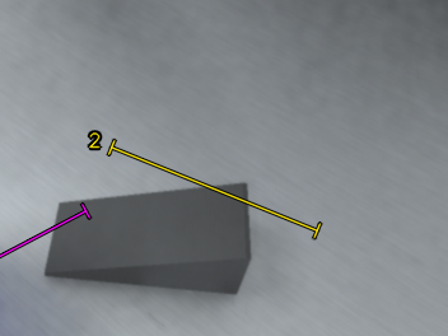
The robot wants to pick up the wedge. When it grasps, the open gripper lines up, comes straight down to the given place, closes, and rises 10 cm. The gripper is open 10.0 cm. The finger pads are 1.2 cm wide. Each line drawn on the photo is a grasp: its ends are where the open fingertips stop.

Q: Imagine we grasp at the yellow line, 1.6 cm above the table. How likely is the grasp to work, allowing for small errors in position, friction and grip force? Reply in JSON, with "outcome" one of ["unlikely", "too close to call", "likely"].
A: {"outcome": "unlikely"}
